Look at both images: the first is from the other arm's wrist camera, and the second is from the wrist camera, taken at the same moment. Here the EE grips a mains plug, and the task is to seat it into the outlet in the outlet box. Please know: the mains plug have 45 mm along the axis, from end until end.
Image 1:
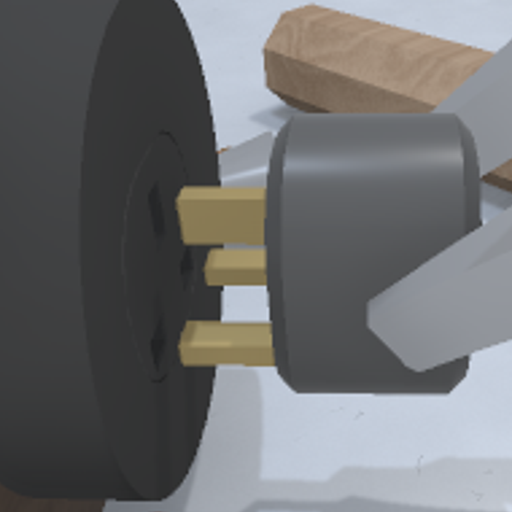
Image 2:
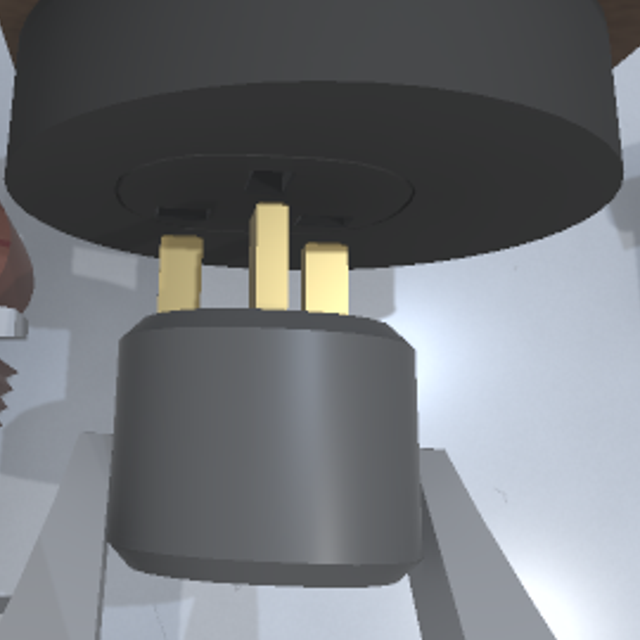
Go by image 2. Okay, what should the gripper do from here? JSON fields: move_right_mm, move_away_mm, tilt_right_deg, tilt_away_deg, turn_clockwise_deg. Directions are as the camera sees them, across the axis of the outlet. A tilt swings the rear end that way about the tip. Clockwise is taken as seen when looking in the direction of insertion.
{"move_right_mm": 0.0, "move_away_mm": 0.0, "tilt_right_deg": 0, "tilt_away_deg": 0, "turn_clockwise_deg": 0}
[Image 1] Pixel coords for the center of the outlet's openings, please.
(165, 255)
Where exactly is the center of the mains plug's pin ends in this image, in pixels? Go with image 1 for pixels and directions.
(187, 255)
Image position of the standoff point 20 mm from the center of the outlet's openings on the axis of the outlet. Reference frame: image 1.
(285, 256)
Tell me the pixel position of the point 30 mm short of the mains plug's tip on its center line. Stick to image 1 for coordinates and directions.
(369, 256)
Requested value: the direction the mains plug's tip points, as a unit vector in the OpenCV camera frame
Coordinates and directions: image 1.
[-1.00, -0.01, 0.07]
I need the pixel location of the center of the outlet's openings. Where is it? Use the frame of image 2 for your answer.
(261, 199)
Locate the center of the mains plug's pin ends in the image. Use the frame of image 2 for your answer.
(261, 225)
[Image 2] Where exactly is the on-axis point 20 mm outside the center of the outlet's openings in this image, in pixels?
(259, 338)
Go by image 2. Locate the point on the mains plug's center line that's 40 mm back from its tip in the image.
(256, 521)
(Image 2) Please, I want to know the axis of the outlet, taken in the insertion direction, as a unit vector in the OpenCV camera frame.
[0.04, -0.96, 0.28]
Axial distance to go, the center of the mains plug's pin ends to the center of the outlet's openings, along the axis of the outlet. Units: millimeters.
4 mm
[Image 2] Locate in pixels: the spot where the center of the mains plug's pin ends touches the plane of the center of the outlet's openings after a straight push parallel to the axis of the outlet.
(261, 199)
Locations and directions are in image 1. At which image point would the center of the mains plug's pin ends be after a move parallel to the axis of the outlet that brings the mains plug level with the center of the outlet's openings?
(165, 255)
